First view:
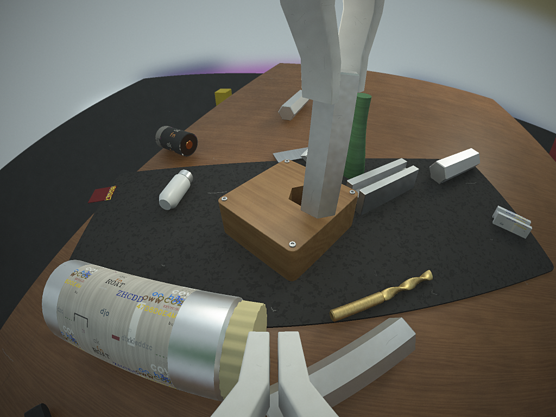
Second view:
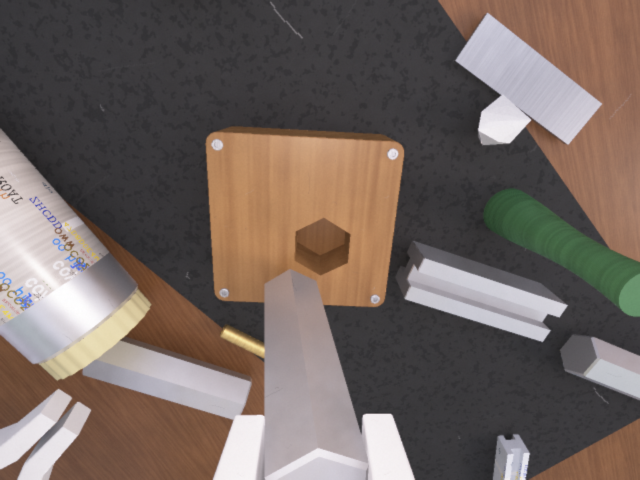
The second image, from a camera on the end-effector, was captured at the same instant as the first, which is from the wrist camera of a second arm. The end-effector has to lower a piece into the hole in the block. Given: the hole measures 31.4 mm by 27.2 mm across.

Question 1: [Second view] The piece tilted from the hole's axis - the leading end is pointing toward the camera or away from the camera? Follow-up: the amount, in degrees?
Away, 1.0°
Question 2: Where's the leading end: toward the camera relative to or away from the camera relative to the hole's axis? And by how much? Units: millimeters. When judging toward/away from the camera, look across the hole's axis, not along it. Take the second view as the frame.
Away, 23.0 mm
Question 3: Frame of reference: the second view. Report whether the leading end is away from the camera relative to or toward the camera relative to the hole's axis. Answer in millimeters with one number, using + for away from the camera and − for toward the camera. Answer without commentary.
23.0
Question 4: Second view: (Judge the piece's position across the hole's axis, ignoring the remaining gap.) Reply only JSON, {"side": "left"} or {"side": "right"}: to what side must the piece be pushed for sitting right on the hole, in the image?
{"side": "right"}
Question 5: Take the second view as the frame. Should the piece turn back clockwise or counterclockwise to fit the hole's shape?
clockwise
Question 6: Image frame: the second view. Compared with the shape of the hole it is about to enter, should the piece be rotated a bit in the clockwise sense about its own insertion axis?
Yes
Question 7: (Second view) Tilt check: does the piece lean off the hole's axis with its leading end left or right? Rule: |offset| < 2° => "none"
Left
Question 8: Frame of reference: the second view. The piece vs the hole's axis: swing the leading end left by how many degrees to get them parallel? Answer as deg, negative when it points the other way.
-7.6
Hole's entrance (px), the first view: (306, 195)
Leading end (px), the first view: (318, 208)
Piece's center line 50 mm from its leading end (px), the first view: (327, 146)
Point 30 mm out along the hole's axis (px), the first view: (307, 165)
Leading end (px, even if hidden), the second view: (290, 294)
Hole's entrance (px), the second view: (322, 247)
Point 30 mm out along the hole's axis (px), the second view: (323, 274)
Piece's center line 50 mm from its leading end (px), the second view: (299, 360)
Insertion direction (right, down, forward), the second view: [-0.01, -0.36, 0.93]
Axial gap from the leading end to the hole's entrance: 8.3 mm
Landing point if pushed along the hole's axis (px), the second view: (291, 286)
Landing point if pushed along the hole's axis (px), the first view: (317, 216)
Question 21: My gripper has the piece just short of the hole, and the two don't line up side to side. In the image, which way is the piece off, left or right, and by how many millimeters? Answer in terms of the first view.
Right, 10.2 mm
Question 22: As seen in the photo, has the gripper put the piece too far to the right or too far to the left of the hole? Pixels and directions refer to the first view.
It has put it too far to the right.
